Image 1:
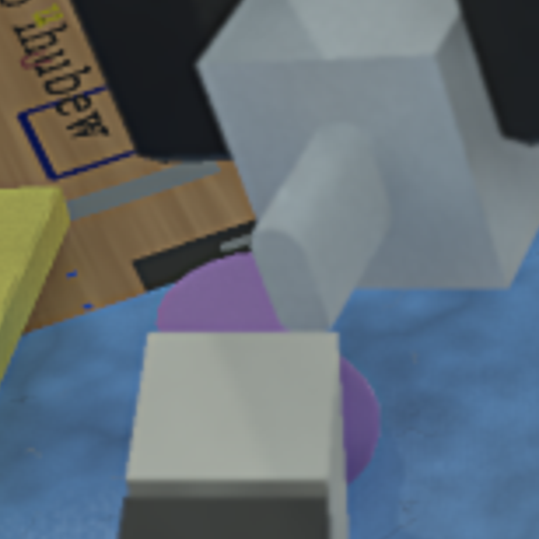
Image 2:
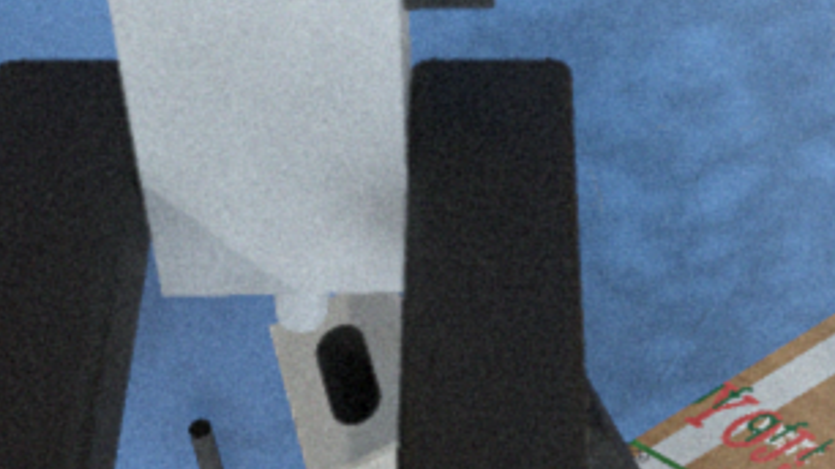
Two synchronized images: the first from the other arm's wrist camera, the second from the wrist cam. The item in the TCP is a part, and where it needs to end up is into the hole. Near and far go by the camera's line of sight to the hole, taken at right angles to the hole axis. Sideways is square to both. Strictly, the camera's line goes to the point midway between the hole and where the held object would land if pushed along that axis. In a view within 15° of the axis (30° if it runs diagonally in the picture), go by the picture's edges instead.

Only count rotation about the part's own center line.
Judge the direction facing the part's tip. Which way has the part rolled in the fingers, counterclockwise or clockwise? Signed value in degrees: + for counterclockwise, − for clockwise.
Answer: -1.4
